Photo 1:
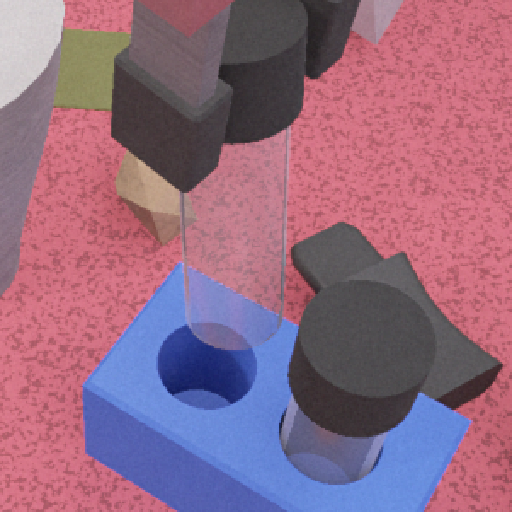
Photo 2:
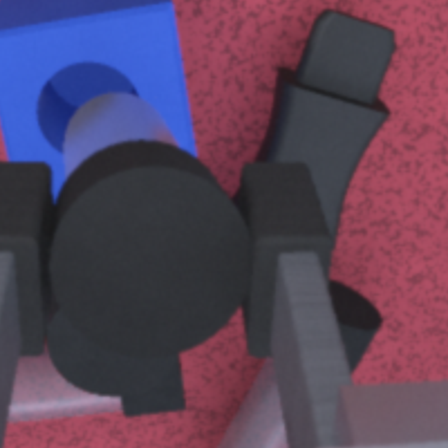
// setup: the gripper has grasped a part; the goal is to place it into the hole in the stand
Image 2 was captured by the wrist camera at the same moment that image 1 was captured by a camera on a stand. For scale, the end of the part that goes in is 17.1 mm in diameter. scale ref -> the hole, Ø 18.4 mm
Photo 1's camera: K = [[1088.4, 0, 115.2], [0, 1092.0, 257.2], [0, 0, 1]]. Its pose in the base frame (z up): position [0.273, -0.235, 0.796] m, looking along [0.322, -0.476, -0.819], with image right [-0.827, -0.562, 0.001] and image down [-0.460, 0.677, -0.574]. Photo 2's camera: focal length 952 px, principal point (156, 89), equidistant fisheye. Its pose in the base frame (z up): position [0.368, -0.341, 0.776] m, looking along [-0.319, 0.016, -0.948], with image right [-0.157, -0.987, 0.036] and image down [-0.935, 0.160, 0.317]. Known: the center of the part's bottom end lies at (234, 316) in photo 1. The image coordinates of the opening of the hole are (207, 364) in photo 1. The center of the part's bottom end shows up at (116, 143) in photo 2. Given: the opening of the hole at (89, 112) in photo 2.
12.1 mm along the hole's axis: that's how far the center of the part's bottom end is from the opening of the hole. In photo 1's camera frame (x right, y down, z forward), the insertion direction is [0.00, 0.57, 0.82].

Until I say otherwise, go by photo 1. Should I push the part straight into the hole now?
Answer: No. Swing the part's tail end 7° to the right and 9° nearer to the camera, pivoting on its tip. Move the part 0.0035 m to the left and 0.0035 m nearer to the camera. Then push it straight in.
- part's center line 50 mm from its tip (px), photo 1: (232, 84)
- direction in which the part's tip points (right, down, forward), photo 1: [0.08, 0.70, 0.71]
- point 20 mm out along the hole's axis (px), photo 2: (85, 156)
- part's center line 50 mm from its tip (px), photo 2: (142, 234)
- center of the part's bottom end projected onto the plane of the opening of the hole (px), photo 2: (117, 117)
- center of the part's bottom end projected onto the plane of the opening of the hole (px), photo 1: (228, 351)
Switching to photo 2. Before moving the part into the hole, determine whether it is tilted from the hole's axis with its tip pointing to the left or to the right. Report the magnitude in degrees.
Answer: left, 3°
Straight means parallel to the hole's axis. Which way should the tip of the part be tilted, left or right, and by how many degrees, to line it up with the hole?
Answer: Right, 3 degrees
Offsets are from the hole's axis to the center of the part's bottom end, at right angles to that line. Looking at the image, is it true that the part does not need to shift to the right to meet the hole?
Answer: Yes
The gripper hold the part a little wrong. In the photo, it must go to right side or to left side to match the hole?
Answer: Left side
